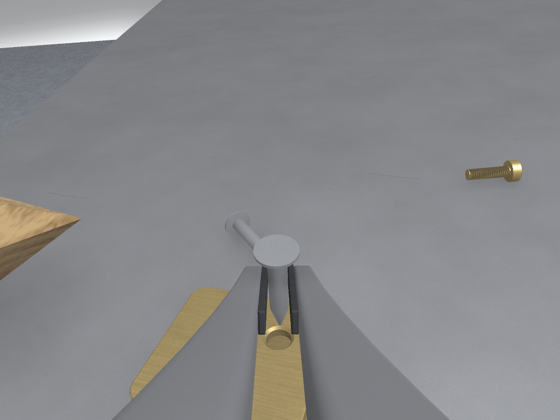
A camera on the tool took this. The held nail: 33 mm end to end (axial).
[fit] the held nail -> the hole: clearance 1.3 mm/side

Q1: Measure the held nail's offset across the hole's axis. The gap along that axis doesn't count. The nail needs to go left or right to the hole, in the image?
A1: Left
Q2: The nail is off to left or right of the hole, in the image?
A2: Right
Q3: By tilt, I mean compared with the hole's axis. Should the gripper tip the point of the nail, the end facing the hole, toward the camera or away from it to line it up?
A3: Toward the camera
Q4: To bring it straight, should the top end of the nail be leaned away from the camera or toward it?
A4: Lean it 5 degrees away from the camera.
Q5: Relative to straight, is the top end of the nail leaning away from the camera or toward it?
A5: It leans 5 degrees toward the camera.
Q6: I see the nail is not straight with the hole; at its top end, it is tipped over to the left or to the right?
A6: It is tipped to the right.
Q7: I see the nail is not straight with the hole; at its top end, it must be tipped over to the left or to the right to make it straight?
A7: It must be tipped to the left.
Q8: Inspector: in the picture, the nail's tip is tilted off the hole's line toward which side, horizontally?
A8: Left
